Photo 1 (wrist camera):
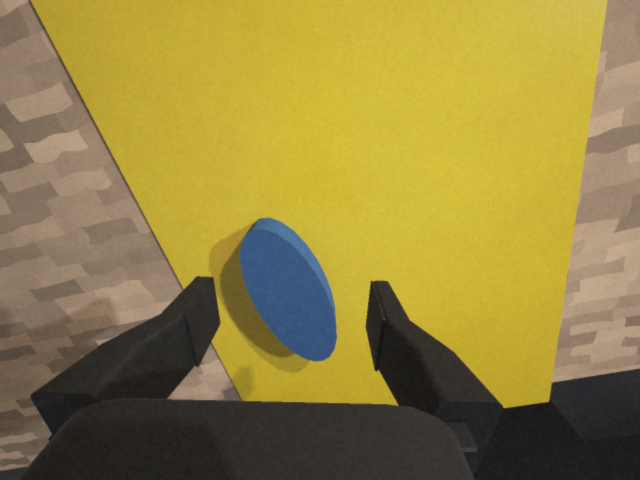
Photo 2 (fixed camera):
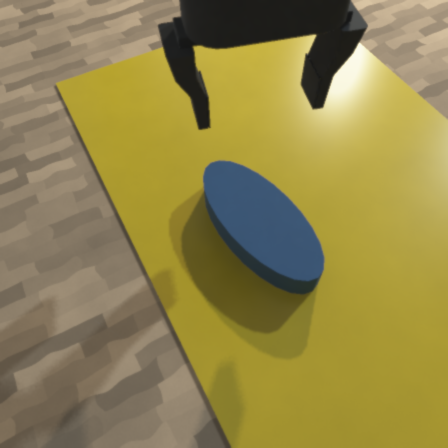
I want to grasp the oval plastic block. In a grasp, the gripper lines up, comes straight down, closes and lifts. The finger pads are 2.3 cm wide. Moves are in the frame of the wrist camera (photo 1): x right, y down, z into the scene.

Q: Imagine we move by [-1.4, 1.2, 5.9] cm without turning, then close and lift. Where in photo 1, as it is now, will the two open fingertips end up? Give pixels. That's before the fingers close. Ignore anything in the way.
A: [230, 299] and [328, 301]

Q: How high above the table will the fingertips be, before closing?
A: 2.6 cm

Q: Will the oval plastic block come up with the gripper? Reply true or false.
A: false
